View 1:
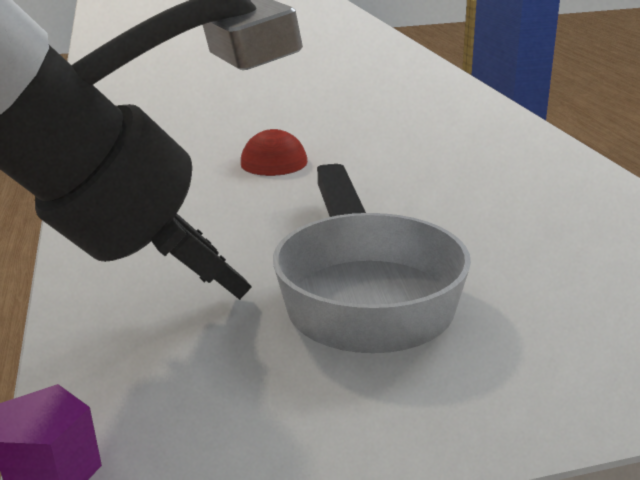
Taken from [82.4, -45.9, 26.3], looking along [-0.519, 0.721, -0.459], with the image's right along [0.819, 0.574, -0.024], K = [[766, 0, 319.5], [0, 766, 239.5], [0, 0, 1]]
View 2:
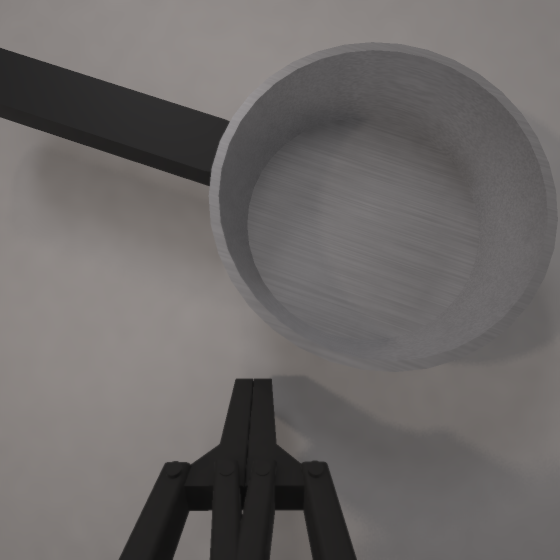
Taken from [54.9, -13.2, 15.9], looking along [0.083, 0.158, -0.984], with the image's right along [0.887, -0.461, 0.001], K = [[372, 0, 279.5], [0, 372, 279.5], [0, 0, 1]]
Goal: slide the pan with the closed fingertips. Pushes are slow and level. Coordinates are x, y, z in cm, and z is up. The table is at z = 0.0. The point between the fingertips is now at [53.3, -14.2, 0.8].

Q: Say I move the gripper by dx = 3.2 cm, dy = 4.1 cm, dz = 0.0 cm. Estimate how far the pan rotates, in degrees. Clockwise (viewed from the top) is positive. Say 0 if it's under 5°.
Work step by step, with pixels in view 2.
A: The push goes from [254, 389] to [278, 263].
In view 2, it goes mostly up.
The center of mass is at [345, 208]. Projected to the push's height, it's at [343, 212].
The push's line passes left of the center of mass.
Pushing up, left of the center of mass, turns it clockwise.
Answer: 10
